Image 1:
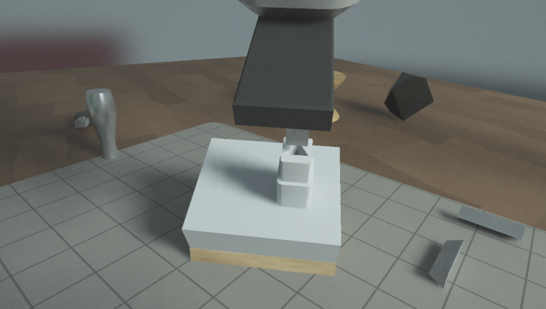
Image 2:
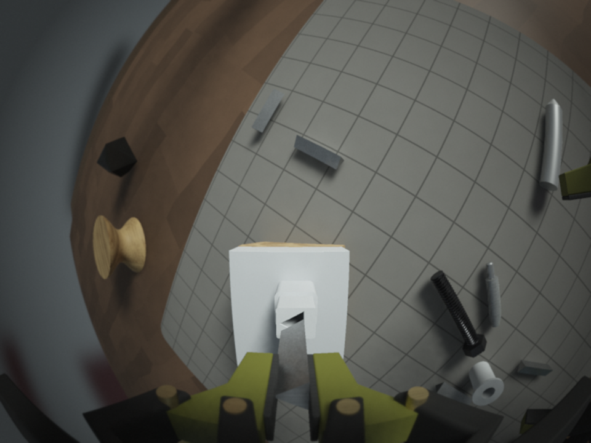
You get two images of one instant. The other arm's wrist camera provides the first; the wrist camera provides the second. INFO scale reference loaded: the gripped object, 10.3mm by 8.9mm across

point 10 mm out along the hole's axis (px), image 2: (296, 334)
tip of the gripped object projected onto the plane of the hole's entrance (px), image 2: (296, 324)
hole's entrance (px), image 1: (297, 149)
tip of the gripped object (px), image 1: (297, 141)
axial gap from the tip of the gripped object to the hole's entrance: 6 mm
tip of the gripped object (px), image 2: (296, 330)
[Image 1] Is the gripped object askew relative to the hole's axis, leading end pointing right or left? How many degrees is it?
0°
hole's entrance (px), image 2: (296, 323)
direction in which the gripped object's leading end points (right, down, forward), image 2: [0.00, 0.00, 1.00]
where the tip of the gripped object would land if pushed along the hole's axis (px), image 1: (296, 149)
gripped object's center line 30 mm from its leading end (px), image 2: (296, 378)
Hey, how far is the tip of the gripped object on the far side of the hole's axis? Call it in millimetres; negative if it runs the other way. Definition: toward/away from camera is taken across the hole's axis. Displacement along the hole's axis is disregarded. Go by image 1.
0
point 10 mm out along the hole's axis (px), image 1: (297, 135)
